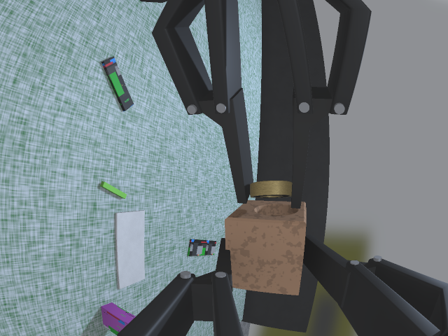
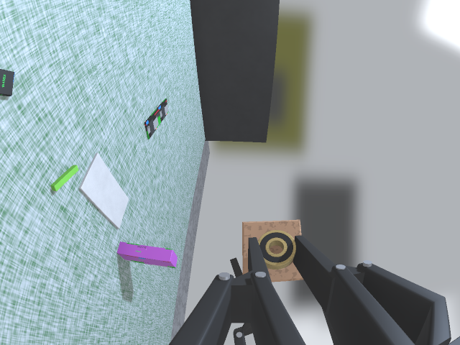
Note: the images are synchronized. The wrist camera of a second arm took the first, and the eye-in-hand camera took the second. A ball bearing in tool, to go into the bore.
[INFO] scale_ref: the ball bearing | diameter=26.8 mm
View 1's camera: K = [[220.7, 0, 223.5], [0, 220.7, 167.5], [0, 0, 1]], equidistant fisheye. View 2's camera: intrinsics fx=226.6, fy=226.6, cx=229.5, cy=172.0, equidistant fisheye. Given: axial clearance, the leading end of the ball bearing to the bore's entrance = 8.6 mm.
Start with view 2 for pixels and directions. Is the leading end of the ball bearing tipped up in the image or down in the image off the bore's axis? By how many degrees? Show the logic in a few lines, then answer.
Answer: Leading end at (275, 251)
10 mm back along its center line: (276, 245)
If it were straight, that would be at (277, 249)
The difference has a component of 4.1 px up in the image
At about 1.48 px/mm, that's 4.1 / 1.48 = 2.8 mm
Its back end leans asin(2.8 / 10) = 16° that way, so its leading end points down in the image
Answer: Down, 16°
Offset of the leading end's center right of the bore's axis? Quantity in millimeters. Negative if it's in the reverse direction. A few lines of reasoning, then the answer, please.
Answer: Leading end at (275, 251), bore at (278, 250)
Gap along the axis ≈ 8.6 mm
Pushed straight in, it lands at (274, 253)
Its miss has a component of 4.0 px left
Scale that way ≈ 1.34 px/mm
Offset = 4.0 / 1.34 = 3.0 mm
Answer: -3.0
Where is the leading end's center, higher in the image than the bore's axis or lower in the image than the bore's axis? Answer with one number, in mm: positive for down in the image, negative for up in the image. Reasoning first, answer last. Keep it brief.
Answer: Leading end at (275, 251), bore at (278, 250)
Gap along the axis ≈ 8.6 mm
Pushed straight in, it lands at (274, 253)
Its miss has a component of 2.3 px down in the image
Scale that way ≈ 1.33 px/mm
Offset = 2.3 / 1.33 = 1.7 mm
Answer: 1.7
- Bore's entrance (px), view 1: (276, 209)
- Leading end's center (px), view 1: (271, 196)
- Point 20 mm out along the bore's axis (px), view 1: (276, 178)
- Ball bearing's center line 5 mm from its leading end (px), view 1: (271, 188)
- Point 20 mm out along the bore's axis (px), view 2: (282, 246)
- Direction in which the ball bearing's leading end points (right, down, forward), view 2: [0.12, 0.69, 0.71]
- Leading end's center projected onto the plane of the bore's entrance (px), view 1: (271, 209)
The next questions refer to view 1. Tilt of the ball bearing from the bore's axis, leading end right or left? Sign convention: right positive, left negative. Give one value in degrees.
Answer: 2
